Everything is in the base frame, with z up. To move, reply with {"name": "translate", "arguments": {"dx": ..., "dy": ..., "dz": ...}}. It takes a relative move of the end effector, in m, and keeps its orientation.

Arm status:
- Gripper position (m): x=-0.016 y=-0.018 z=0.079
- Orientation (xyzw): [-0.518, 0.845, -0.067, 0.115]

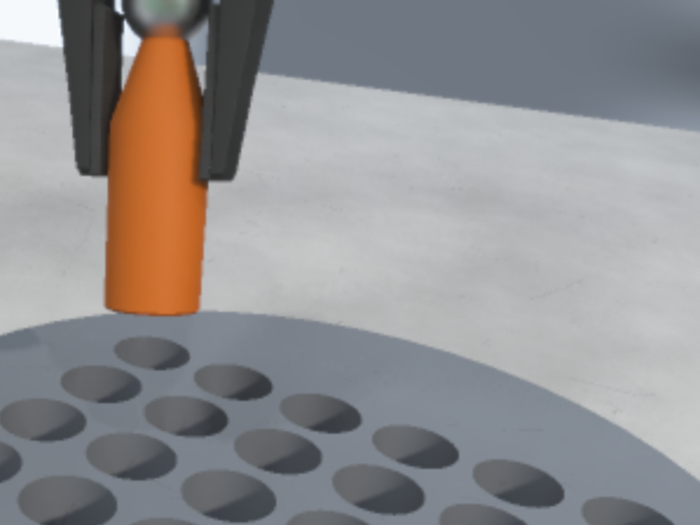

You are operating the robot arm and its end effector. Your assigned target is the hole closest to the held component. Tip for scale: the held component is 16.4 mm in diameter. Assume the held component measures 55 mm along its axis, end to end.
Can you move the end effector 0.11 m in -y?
{"name": "translate", "arguments": {"dx": 0.000, "dy": -0.110, "dz": 0.000}}
